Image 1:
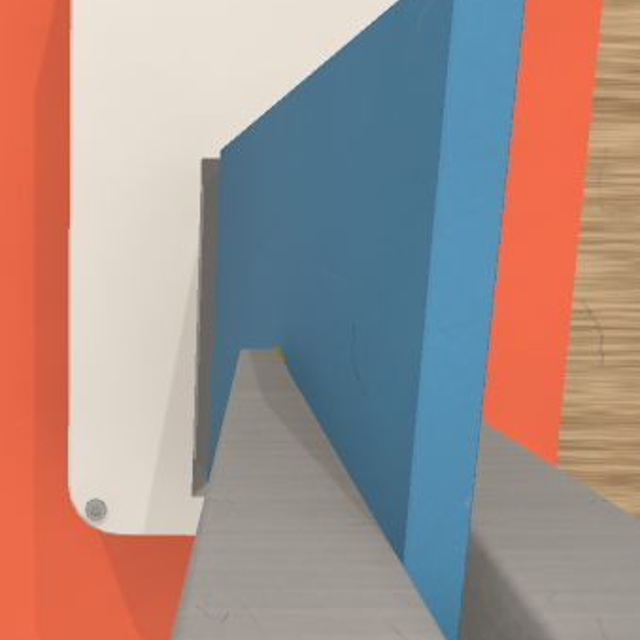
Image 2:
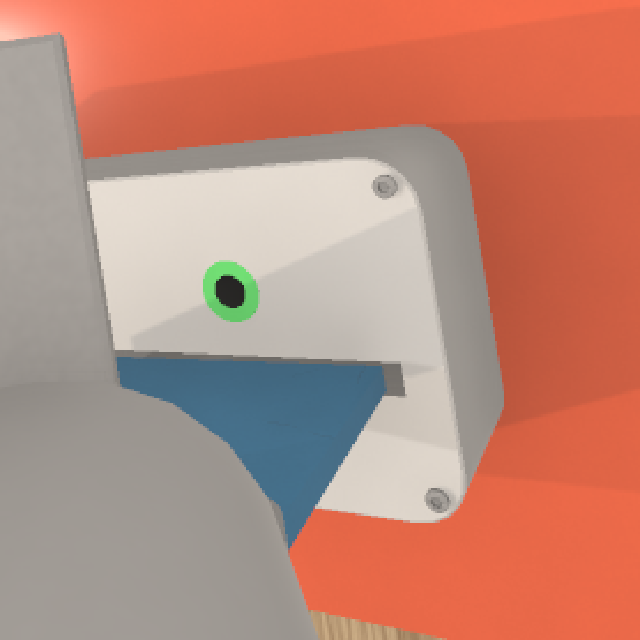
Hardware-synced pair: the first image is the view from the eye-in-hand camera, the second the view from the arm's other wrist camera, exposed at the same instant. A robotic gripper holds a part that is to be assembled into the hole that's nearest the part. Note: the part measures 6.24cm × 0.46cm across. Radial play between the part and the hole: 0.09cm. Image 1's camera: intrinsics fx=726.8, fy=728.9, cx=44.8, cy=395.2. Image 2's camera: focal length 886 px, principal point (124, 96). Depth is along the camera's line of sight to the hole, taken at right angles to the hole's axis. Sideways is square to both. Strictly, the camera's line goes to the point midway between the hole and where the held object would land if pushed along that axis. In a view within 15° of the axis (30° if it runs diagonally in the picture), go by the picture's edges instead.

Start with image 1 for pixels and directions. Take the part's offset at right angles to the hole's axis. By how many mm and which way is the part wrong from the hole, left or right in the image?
1 mm right

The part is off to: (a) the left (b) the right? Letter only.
b

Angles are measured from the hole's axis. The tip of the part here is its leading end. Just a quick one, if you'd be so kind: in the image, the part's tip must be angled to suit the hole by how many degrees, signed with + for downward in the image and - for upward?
+2°

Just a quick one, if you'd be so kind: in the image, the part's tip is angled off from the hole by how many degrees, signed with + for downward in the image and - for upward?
-2°

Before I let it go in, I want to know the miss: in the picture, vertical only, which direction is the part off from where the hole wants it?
Up
